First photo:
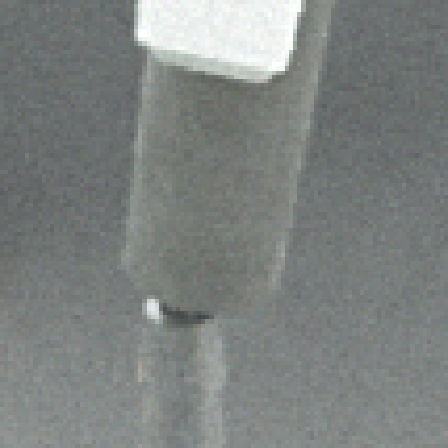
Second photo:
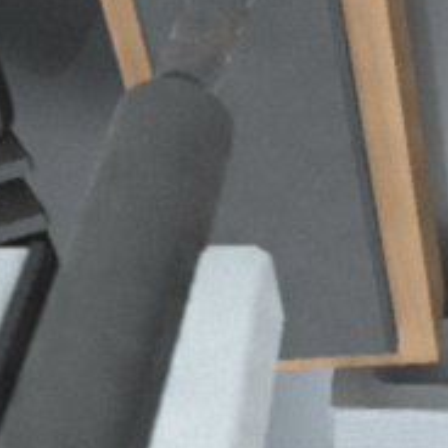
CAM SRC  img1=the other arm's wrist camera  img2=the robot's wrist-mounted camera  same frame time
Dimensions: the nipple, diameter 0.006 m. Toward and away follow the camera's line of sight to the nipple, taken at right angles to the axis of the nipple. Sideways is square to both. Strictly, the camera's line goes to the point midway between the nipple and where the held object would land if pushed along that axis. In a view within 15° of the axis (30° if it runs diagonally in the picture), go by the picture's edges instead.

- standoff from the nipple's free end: 3.0 mm
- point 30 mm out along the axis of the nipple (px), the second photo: (95, 294)
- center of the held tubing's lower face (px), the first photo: (201, 272)
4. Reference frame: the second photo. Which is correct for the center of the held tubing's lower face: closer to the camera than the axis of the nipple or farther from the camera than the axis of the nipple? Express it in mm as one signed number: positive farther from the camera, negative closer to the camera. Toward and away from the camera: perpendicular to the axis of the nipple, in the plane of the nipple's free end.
1.2
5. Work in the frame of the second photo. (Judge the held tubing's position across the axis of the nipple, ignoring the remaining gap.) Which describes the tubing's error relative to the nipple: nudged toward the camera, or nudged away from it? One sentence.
It's nudged away from the camera.
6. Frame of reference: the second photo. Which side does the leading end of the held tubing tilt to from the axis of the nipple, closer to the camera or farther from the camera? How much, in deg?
6° closer
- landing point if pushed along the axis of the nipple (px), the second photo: (183, 108)
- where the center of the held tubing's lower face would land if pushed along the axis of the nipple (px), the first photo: (201, 308)
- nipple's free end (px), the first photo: (181, 307)
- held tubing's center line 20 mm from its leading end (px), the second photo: (129, 280)
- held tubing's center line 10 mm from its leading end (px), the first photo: (221, 141)
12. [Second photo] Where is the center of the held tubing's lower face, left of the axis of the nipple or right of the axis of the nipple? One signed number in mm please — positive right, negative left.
0.7
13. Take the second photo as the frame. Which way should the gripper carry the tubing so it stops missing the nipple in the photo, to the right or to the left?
It should carry it to the left.
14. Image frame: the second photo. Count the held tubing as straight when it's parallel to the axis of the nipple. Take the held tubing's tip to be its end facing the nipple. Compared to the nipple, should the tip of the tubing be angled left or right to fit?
Right.
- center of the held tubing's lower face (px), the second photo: (176, 124)
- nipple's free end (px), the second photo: (180, 94)
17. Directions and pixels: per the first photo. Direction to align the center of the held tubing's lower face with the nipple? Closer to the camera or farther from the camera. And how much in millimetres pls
0.2 mm farther
